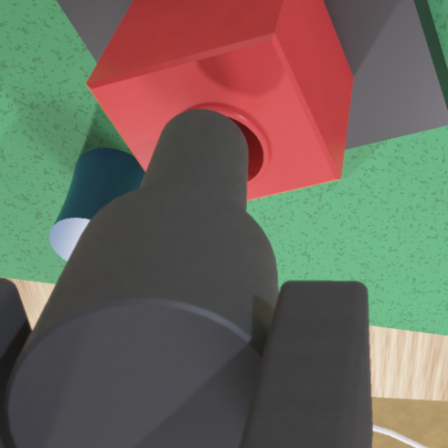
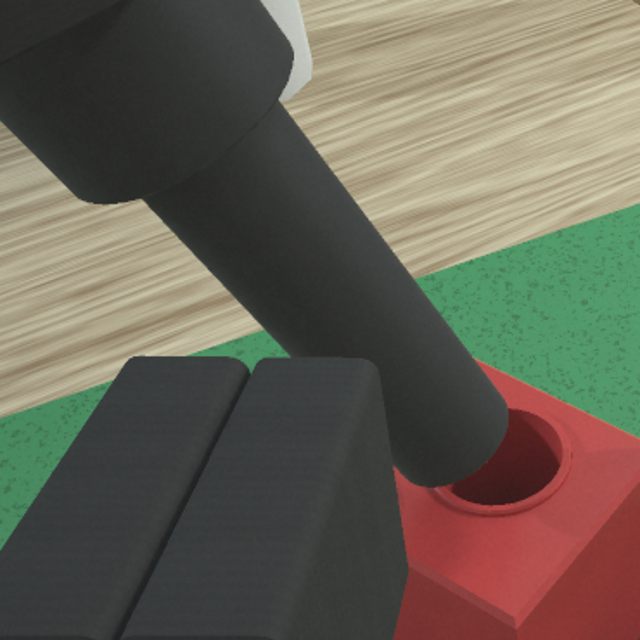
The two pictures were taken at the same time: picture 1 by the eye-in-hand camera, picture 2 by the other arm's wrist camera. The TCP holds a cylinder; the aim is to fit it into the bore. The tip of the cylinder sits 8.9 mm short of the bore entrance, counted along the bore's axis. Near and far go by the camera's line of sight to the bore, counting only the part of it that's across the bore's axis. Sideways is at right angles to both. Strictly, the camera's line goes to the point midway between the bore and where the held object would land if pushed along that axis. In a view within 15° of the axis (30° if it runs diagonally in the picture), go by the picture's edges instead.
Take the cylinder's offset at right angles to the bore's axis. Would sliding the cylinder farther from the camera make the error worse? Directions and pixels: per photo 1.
No
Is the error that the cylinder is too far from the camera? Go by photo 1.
No
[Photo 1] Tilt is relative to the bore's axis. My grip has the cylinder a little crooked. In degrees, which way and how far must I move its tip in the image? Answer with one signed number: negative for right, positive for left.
-2°
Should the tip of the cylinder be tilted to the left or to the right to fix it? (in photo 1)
The tip should be tilted to the right.
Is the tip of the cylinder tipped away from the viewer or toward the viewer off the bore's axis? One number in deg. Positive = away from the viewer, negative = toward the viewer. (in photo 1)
21
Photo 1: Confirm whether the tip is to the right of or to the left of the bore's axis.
left
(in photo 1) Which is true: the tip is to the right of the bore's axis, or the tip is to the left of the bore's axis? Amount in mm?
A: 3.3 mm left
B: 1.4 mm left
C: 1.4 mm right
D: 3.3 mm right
A
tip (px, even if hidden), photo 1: [204, 149]
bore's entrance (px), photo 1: [219, 151]
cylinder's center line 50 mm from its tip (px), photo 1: [186, 236]
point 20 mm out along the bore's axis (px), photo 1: [202, 205]
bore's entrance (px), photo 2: [499, 454]
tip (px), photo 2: [458, 441]
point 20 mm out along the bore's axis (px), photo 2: [487, 368]
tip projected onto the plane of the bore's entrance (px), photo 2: [464, 478]
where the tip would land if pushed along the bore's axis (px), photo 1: [211, 126]
